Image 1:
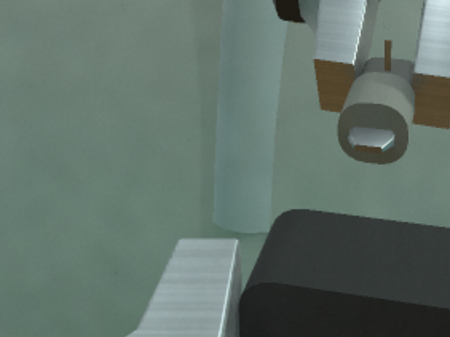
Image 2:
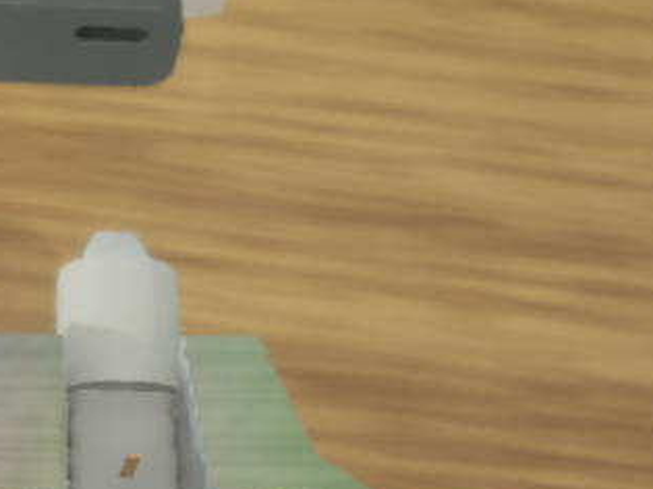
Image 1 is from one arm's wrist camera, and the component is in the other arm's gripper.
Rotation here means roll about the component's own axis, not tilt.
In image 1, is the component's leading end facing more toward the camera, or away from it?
Toward
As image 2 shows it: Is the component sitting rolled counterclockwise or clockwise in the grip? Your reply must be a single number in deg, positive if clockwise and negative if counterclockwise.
+3
